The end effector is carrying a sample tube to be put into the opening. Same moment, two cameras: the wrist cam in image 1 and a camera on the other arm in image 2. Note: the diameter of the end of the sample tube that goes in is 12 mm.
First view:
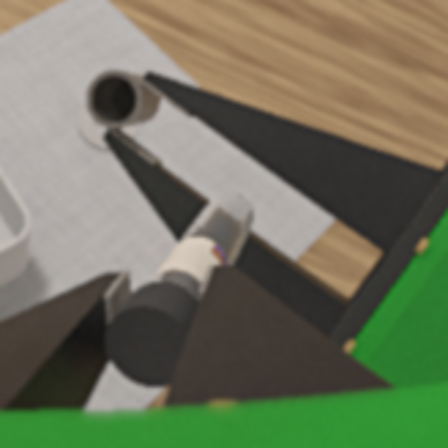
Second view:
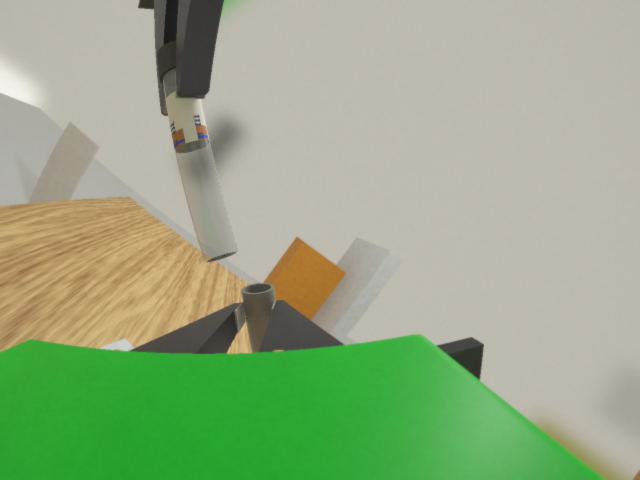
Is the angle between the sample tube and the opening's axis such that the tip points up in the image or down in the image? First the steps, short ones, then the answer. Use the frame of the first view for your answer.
Tip at (231, 214)
50 mm back along its center line: (185, 287)
If it were straight, that would be at (219, 253)
The difference has a component of 35.2 px down in the image
At about 5.23 px/mm, that's 35.2 / 5.23 = 6.7 mm
Its rear end leans asin(6.7 / 50) = 8° that way, so its tip points up in the image
Answer: Up
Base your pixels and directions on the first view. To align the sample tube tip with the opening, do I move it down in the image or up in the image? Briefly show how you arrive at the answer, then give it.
Tip at (231, 214), opening at (113, 99)
Gap along the axis ≈ 26.7 mm
Pushed straight in, it lands at (235, 200)
Its miss has a component of 101.6 px down in the image
Scale that way ≈ 3.56 px/mm
Offset = 101.6 / 3.56 = 28.5 mm
Answer: Up
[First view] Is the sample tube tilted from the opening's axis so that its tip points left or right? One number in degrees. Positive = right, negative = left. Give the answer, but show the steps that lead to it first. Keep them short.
Tip at (231, 214)
50 mm back along its center line: (185, 287)
If it were straight, that would be at (219, 253)
The difference has a component of 35.9 px left
At about 5.34 px/mm, that's 35.9 / 5.34 = 6.7 mm
Its rear end leans asin(6.7 / 50) = 8° that way, so its tip points right
Answer: +8
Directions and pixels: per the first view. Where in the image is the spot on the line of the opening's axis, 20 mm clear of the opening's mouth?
(99, 99)
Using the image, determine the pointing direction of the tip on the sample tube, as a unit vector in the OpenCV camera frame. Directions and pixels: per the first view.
[0.01, -0.15, 0.99]
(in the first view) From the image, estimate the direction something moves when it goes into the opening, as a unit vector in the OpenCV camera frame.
[-0.12, -0.01, 0.99]
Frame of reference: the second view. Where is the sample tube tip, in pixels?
(221, 256)
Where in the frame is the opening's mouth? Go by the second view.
(257, 288)
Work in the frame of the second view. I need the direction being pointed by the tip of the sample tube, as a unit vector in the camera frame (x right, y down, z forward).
[0.26, 0.95, 0.16]
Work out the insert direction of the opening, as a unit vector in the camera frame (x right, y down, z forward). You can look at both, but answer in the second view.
[0.07, 0.98, 0.18]
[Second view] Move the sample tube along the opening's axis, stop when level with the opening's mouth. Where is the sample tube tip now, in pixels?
(234, 329)
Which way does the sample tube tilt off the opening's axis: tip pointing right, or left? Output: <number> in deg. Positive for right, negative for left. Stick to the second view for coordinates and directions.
+10
